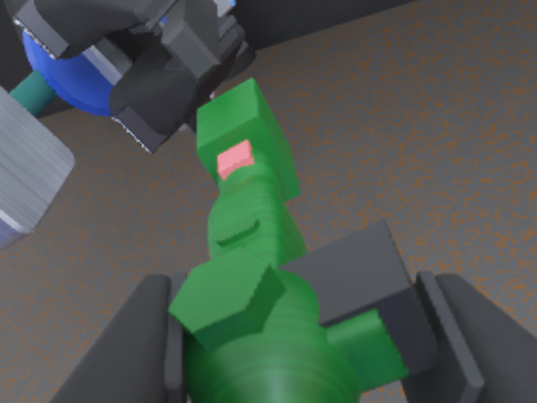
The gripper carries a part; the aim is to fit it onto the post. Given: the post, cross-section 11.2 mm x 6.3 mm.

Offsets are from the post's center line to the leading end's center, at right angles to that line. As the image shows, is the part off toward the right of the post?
Yes

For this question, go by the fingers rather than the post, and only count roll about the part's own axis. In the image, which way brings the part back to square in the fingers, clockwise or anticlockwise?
clockwise

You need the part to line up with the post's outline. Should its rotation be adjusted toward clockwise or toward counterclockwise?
It should be adjusted toward counterclockwise.

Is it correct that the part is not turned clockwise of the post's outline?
No

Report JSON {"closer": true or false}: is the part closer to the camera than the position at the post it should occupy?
{"closer": false}

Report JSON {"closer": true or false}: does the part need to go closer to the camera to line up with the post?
{"closer": true}

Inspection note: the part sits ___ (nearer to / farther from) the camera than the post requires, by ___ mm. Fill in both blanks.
Farther from, 14.9 mm

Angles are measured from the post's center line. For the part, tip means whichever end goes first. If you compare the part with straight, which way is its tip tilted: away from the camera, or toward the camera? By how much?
Toward the camera, 2 degrees
